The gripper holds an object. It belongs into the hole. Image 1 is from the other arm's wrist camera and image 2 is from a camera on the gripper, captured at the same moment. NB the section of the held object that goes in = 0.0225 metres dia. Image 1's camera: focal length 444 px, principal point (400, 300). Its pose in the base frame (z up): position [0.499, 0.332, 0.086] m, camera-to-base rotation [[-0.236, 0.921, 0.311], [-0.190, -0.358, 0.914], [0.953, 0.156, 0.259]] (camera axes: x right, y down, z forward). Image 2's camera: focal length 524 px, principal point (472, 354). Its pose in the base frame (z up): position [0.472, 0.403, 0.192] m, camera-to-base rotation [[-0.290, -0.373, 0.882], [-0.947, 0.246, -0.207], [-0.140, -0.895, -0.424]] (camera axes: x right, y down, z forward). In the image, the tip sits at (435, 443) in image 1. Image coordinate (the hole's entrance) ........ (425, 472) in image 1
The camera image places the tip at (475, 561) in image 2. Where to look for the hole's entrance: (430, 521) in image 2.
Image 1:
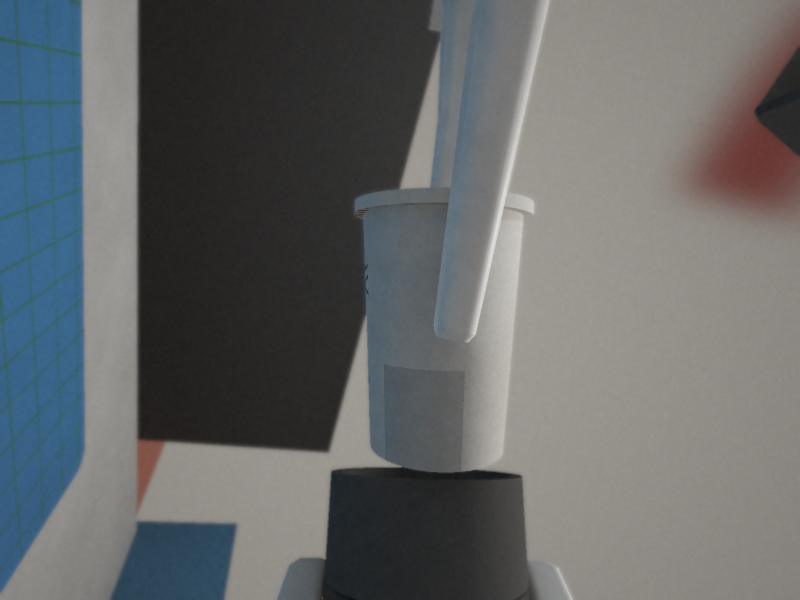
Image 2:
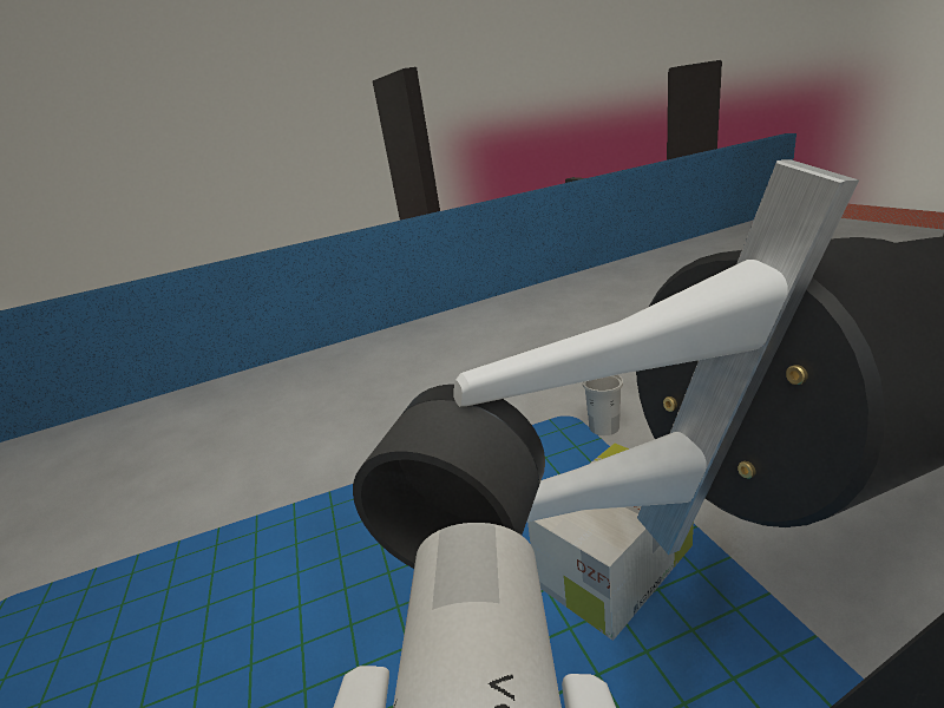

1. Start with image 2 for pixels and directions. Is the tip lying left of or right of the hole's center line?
right
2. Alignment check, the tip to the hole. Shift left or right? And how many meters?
left, 0.0112 m
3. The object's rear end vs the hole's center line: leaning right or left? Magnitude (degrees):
right, 20 degrees
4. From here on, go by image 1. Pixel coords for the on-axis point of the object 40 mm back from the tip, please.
(442, 208)
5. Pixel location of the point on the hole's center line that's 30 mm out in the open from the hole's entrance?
(425, 321)
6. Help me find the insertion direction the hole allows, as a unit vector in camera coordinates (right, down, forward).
[-0.02, 0.95, -0.30]
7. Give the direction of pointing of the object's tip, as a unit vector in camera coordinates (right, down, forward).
[-0.02, 1.00, 0.05]
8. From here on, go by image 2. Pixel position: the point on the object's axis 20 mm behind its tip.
(476, 674)
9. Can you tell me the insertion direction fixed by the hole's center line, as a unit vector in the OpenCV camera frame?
[0.35, -0.49, 0.80]
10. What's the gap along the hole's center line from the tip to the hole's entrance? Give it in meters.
0.0054 m
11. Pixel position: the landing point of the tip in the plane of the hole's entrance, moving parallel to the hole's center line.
(484, 539)
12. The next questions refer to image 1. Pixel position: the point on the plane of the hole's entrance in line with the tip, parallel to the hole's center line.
(435, 477)
